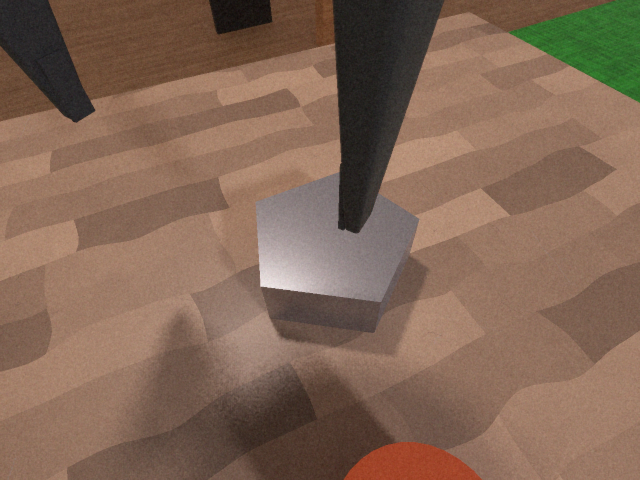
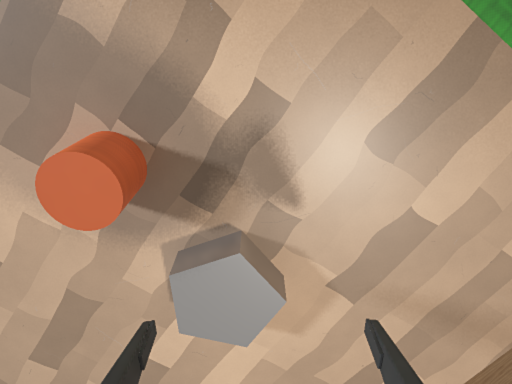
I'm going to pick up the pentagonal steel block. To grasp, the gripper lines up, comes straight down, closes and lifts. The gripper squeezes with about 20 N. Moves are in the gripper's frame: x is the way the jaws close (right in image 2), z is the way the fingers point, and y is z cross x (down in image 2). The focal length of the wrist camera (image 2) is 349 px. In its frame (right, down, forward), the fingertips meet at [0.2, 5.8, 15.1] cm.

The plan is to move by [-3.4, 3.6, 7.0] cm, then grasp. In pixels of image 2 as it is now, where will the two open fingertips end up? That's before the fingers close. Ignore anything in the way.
[140, 288] and [277, 287]

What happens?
A finger hits the pentagonal steel block on the way in.
